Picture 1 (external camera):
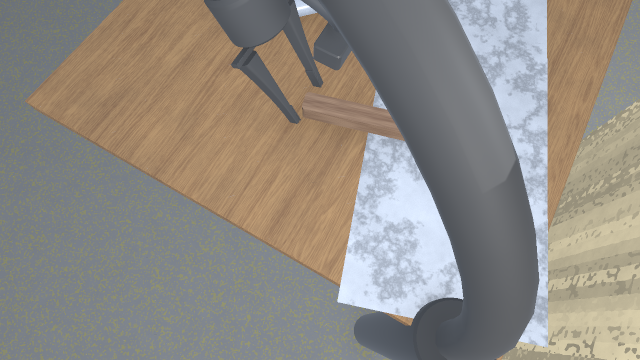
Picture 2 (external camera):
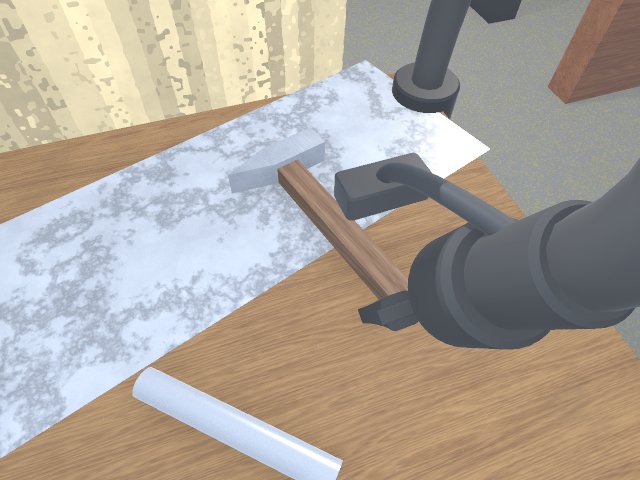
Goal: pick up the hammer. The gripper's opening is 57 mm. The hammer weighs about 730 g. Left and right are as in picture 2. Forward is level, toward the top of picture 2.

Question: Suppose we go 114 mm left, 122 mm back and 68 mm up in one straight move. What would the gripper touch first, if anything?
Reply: Nothing
